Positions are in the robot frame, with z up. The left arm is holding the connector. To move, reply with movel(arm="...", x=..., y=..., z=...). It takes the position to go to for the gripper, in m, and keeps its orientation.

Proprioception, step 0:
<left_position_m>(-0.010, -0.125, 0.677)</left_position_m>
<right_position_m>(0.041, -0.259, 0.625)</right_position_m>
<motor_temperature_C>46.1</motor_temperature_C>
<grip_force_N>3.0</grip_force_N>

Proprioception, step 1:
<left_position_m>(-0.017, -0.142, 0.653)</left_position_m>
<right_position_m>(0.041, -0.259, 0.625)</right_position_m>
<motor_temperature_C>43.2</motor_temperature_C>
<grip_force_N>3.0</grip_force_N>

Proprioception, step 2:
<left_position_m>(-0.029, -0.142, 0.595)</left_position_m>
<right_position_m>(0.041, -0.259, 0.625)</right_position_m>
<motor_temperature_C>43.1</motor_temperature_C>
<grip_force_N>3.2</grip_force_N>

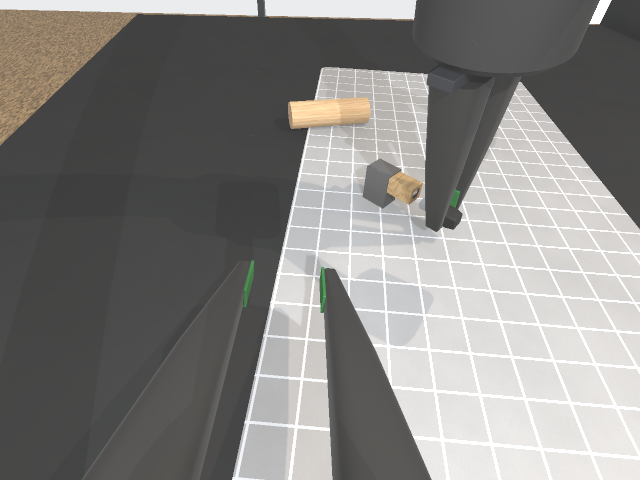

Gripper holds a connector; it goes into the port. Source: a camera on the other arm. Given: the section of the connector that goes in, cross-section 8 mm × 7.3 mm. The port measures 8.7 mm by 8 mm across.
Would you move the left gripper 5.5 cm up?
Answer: movel(arm="left", x=-0.029, y=-0.142, z=0.650)
